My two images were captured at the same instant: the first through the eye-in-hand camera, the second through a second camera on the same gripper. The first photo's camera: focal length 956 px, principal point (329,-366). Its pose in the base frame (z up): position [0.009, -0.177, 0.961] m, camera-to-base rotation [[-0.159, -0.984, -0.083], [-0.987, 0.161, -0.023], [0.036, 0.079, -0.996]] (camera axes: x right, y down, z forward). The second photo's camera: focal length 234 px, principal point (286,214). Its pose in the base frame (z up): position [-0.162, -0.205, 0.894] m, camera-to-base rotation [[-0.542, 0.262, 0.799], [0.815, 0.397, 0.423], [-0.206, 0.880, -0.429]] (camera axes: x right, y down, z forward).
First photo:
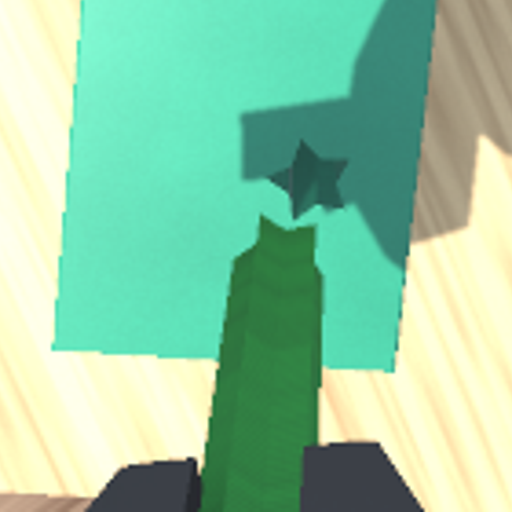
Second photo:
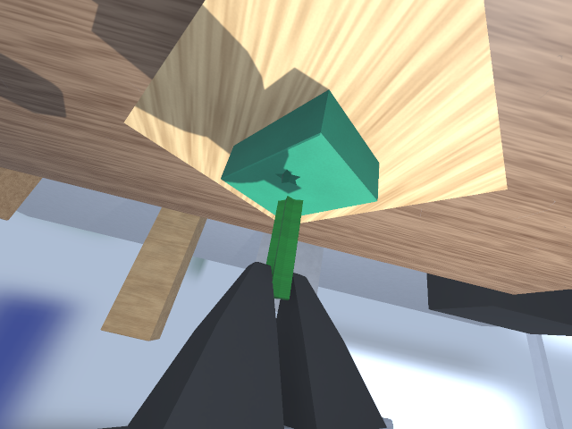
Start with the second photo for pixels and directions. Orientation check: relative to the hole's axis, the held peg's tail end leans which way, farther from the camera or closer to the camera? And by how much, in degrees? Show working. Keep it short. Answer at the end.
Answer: Tip at (291,202)
30 mm back along its center line: (281,267)
If it were straight, that would be at (277,266)
The difference has a component of 0.2 px farther from the camera
At about 0.56 px/mm, that's 0.2 / 0.56 = 0.4 mm
Its tail end leans asin(0.4 / 30) = 1° that way, so its tip points closer to the camera
So: Farther, 1 deg
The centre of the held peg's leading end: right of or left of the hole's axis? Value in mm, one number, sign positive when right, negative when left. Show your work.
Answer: Tip at (291,202), hole at (288,177)
Gap along the axis ≈ 11.9 mm
Pushed straight in, it lands at (296,181)
Its miss has a component of 9.0 px right
Scale that way ≈ 2.1 px/mm
Offset = 9.0 / 2.1 = 4.3 mm
So: 4.3
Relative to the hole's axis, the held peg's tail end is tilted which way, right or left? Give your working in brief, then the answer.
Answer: Tip at (291,202)
30 mm back along its center line: (281,267)
If it were straight, that would be at (277,266)
The difference has a component of 4.1 px right
At about 2.49 px/mm, that's 4.1 / 2.49 = 1.6 mm
Its tail end leans asin(1.6 / 30) = 3° that way, so its tip points left
So: Right
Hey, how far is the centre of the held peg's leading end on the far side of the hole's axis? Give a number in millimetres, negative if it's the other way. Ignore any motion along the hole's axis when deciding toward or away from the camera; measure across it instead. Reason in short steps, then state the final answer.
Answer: The second photo: tip at (291,202), hole at (288,177)
The first photo: tip at (281,254), hole at (311,181)
Let g be the gap along the axis, d the offset away from the second photo's camera, and s the offset to the right in the second photo
s ≈ 4.3 mm
In the second photo it looks 10.4 mm out along the axis: 0.83 g + 0.56 d - 0.01 s = 10.4
In the first photo it looks 8.0 mm out along the axis: 0.56 g - 0.68 d + 0.48 s = 8.0
Solving: g = 11.9 mm, d = 1.0 mm
So: 1.0
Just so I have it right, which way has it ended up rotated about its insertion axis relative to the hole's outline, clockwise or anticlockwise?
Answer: Anticlockwise
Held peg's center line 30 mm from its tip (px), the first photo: (261,482)
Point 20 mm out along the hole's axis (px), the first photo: (314,288)
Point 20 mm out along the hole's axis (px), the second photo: (278,215)
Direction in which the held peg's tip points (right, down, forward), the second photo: [0.15, -0.90, 0.42]
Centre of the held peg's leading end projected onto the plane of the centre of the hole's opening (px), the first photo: (282,193)
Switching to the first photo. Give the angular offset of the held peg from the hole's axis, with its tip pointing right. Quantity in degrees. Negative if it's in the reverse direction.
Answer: 3
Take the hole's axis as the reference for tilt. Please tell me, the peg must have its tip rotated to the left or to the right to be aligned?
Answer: To the left.
